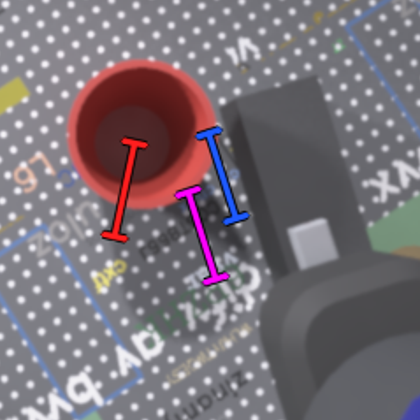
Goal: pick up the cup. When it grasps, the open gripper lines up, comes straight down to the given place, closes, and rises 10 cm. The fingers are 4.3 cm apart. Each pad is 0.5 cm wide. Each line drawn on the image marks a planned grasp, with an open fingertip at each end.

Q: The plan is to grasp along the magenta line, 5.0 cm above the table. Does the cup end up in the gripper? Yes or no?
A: No
